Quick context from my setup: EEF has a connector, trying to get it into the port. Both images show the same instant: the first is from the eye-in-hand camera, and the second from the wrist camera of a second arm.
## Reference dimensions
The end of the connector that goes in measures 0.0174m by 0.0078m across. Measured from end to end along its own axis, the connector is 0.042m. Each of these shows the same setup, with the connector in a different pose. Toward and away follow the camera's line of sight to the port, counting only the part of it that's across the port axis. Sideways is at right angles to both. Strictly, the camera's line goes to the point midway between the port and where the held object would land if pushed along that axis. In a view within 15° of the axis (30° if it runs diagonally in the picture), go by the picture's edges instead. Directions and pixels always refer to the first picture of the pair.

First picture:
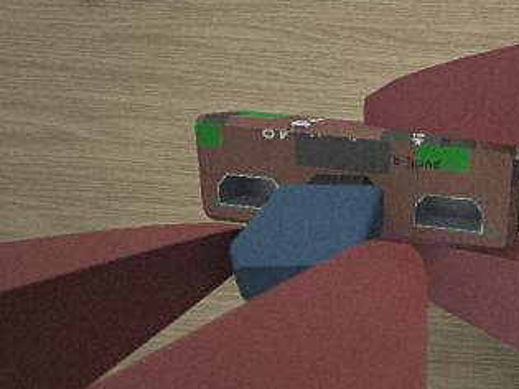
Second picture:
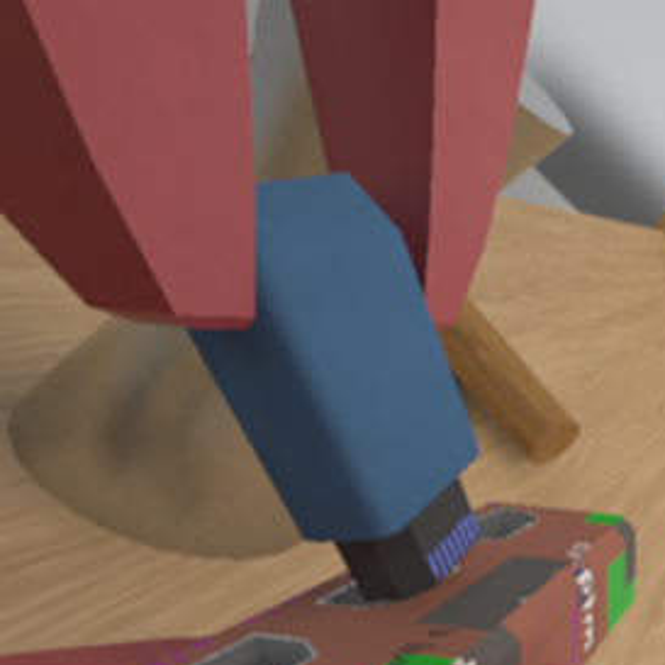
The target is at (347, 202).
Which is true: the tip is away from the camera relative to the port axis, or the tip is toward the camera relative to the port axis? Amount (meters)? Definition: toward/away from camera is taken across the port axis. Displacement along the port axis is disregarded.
toward, 0.0024 m

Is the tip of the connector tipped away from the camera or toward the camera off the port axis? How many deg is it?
away, 7 degrees

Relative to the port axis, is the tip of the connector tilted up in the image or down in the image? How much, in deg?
up, 16 degrees

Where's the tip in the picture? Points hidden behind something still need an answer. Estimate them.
(341, 188)

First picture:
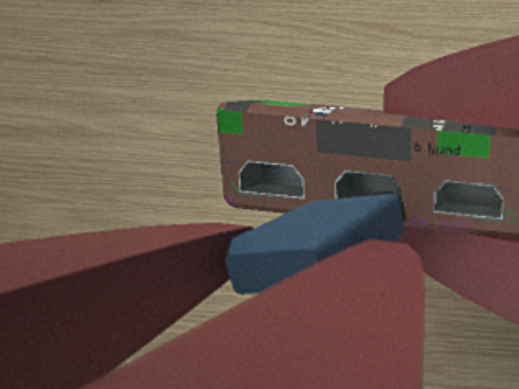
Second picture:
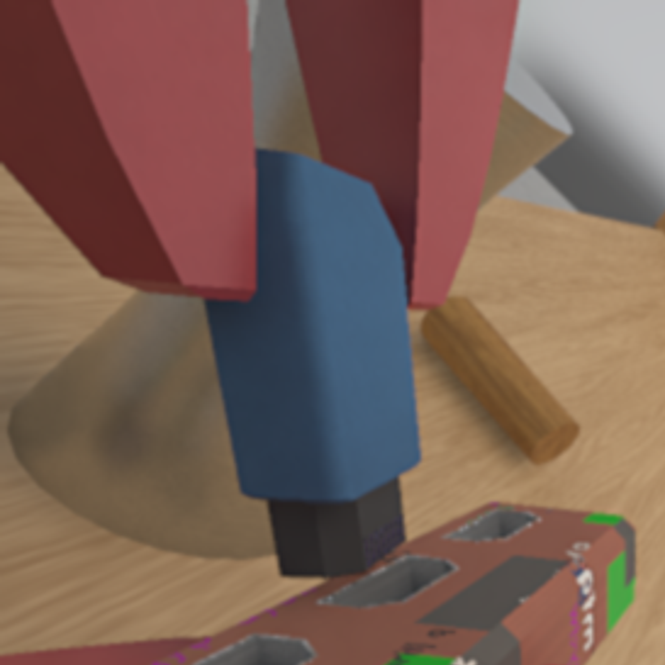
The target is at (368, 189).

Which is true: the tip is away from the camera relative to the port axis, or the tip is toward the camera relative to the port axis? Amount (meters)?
0.0000 m

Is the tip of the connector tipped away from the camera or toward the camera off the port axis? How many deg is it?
0 degrees

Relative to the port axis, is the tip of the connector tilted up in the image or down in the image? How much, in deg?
0 degrees

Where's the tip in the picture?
(372, 207)

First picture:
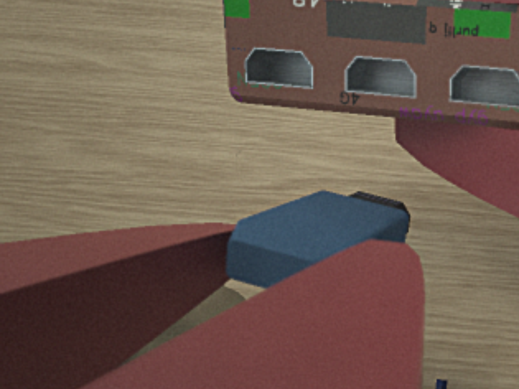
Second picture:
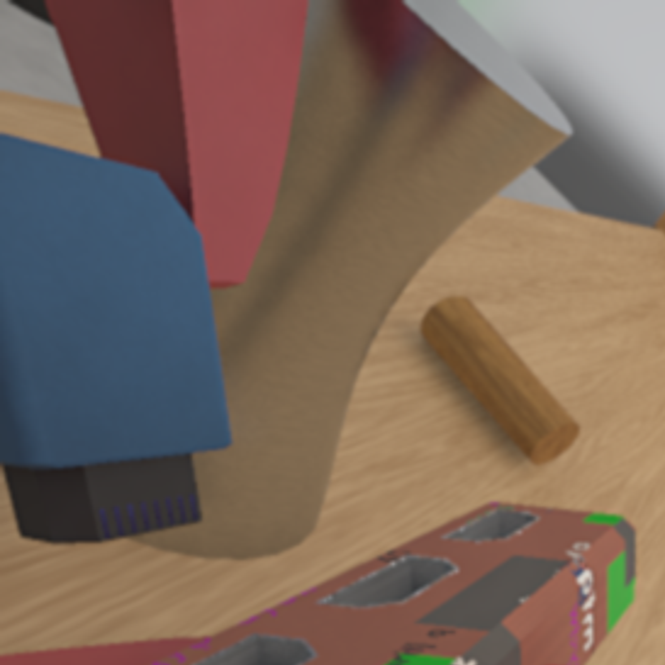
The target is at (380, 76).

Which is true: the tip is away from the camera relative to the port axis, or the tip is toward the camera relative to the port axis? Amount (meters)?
away, 0.0110 m

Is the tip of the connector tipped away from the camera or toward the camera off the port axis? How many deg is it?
toward, 2 degrees

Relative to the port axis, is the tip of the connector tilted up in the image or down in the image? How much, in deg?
down, 1 degree

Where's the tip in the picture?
(379, 210)

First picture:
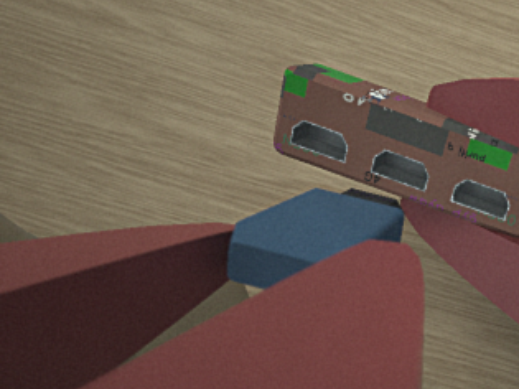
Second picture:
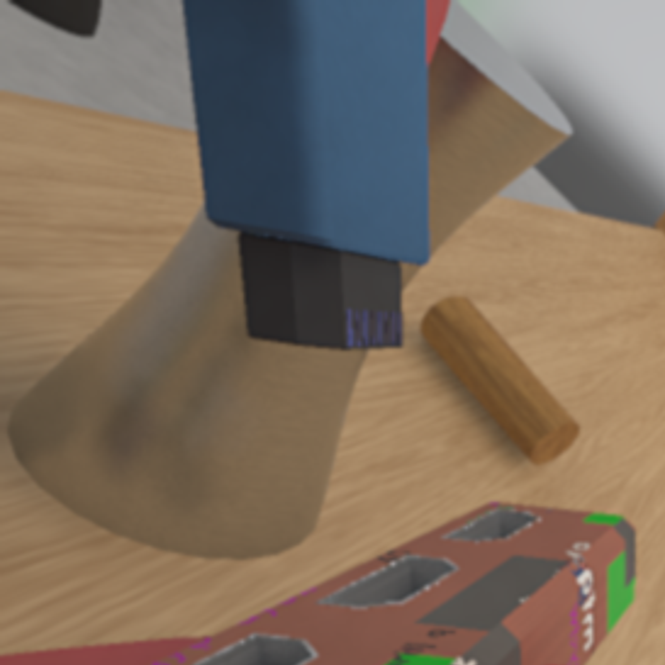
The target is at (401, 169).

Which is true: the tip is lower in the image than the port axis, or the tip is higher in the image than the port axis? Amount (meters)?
lower, 0.0026 m

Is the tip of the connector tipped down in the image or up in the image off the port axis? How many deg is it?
down, 4 degrees

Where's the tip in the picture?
(372, 207)

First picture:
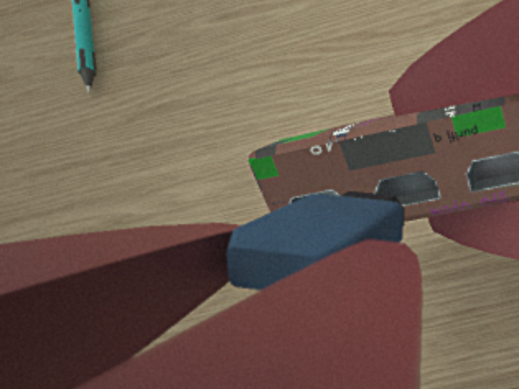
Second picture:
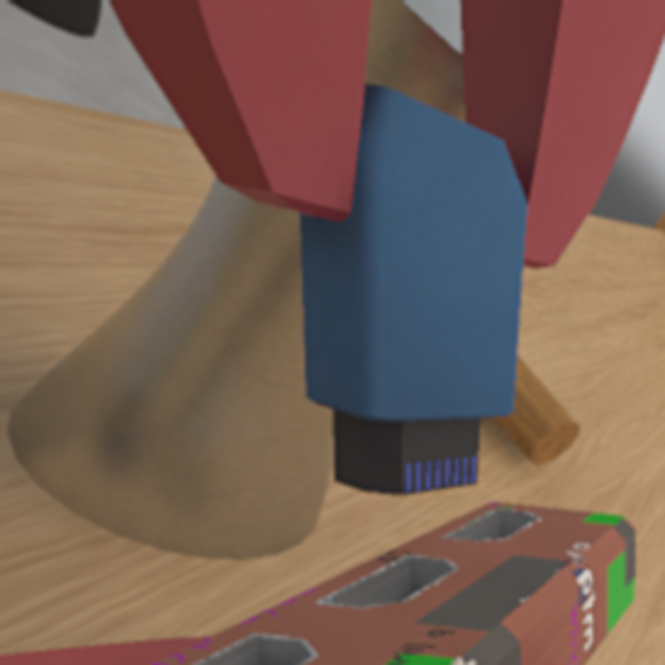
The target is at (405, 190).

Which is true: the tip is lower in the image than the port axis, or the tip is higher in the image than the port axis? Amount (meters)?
lower, 0.0008 m

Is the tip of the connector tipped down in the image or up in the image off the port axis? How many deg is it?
down, 6 degrees

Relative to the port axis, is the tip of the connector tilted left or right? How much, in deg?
right, 3 degrees

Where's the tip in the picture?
(372, 207)

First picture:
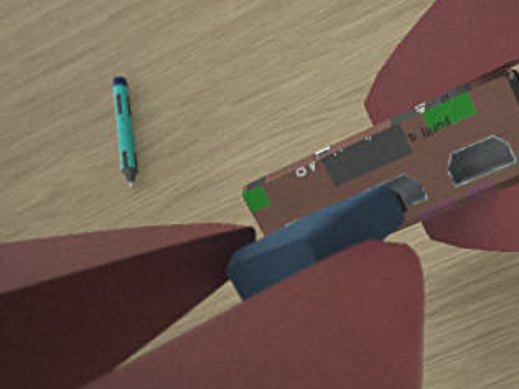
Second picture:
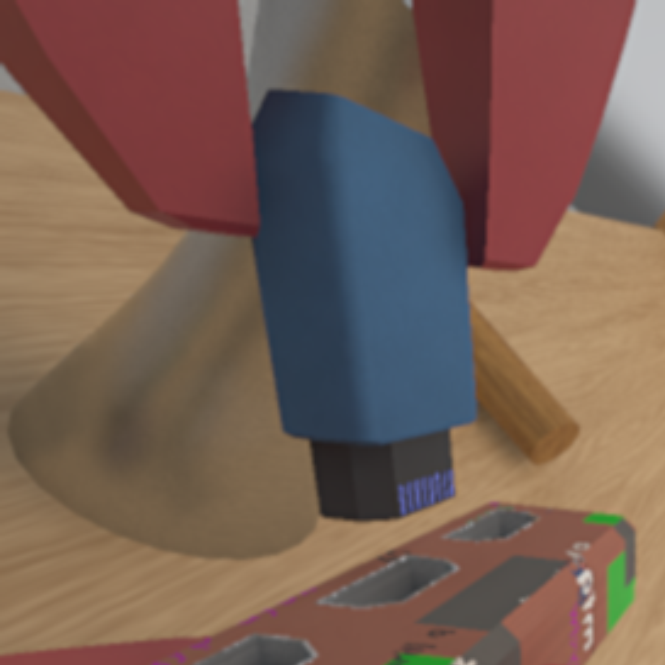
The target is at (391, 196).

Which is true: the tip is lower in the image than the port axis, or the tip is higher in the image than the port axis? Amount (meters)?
lower, 0.0007 m

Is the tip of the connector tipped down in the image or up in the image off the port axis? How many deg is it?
0 degrees

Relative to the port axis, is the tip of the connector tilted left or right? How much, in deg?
0 degrees

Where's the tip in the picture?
(372, 207)
